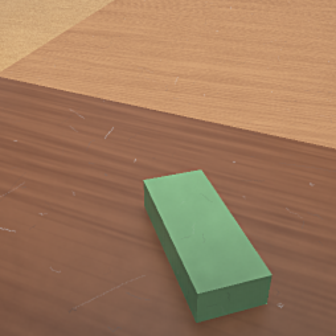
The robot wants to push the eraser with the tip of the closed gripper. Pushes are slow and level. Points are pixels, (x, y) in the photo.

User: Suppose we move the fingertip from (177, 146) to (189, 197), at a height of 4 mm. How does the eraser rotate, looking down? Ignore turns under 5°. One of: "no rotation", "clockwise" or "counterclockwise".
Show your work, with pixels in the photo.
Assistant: In the photo, it goes mostly down.
The center of mass is at (199, 235). Projected to the push's height, it's at (198, 240).
The push's line passes through the center of mass.
Pushing down, through the center of mass, slides it with almost no turn.
Answer: no rotation
